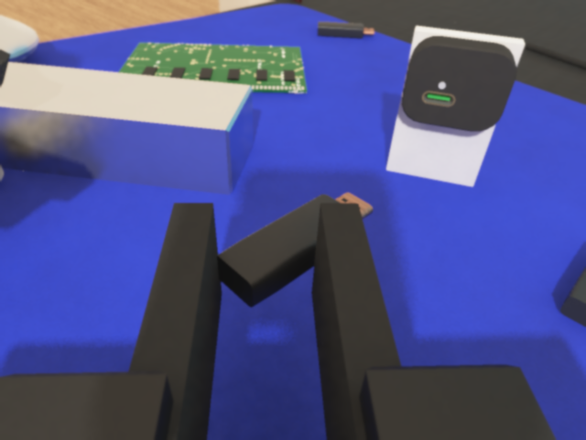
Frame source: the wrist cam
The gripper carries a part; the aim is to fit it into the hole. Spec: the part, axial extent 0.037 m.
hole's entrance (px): (438, 98)
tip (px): (359, 202)
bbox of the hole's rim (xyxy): [423, 92, 453, 105]
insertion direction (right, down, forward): [0.29, -0.60, 0.75]
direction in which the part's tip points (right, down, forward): [0.71, -0.42, 0.56]
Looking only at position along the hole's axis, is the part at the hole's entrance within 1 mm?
no
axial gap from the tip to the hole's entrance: 53 mm
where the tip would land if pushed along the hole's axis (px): (388, 109)
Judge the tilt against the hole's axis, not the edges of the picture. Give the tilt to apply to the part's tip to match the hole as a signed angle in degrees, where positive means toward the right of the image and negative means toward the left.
-29°
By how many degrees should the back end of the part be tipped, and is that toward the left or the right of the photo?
29°, toward the right.
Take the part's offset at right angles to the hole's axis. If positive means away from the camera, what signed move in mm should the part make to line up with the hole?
-6 mm
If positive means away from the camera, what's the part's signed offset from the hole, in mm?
+6 mm
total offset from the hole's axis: 15 mm
